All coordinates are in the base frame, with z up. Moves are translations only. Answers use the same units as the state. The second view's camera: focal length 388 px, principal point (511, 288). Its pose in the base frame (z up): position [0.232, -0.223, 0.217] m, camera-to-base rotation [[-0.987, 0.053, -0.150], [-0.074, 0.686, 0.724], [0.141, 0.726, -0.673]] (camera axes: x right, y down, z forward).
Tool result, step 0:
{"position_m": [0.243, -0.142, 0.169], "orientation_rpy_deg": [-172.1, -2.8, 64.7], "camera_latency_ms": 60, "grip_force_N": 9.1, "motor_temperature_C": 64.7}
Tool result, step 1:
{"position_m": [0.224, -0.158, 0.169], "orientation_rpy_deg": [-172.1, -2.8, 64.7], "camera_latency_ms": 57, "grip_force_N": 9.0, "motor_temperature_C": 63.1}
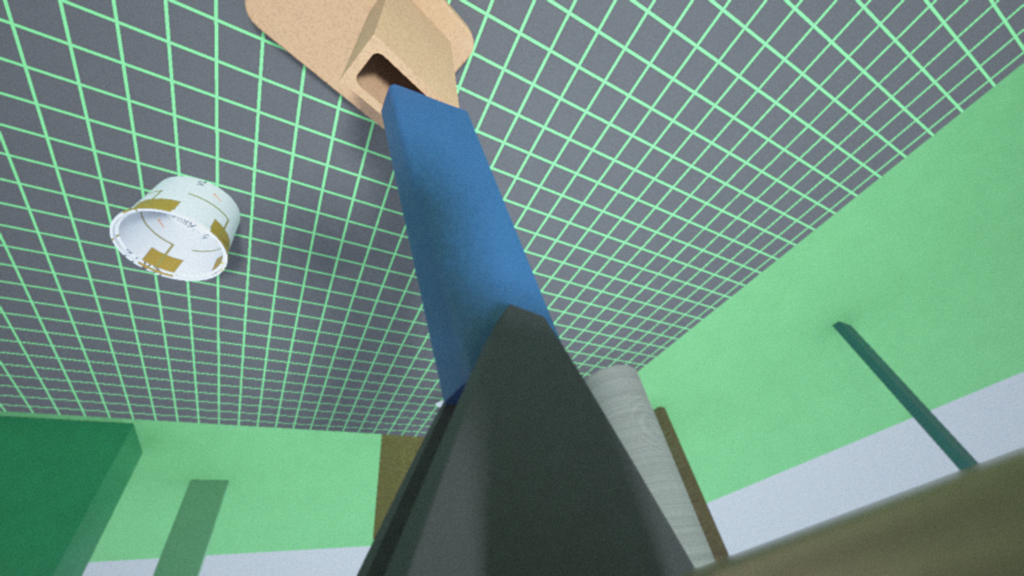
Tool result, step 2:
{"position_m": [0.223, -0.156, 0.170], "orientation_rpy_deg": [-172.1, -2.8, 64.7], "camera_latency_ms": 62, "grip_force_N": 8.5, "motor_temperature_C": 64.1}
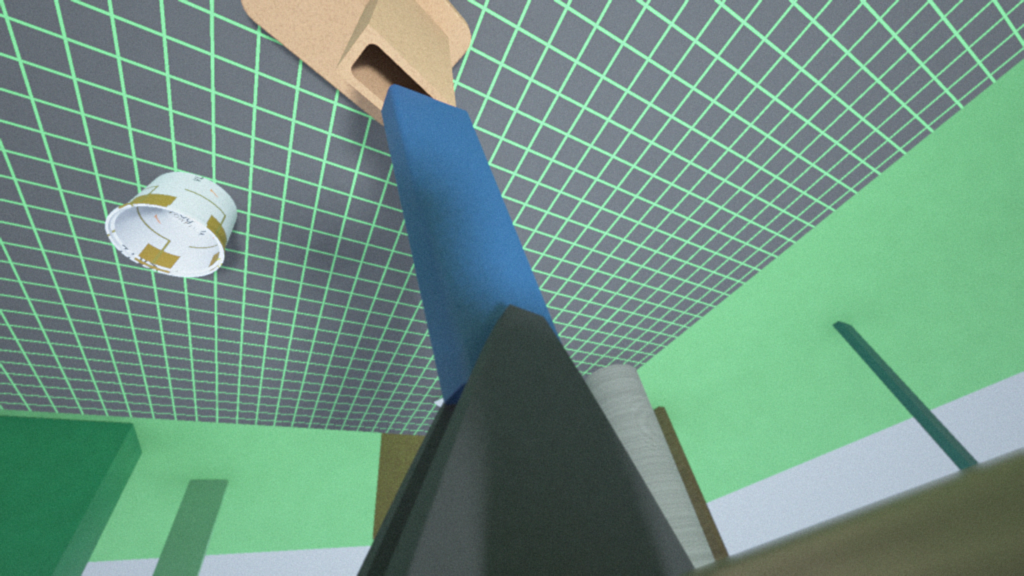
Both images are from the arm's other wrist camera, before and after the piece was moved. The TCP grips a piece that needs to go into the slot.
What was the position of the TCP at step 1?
[0.224, -0.158, 0.169]
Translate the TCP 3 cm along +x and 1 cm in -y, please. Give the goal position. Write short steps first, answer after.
Now at [0.223, -0.156, 0.170]
Move by [0.030, -0.010, 0.000]
x: 0.223 + 0.030 = 0.253
y: -0.156 - 0.010 = -0.166
z: 0.170 + 0.000 = 0.170
=> [0.253, -0.166, 0.170]
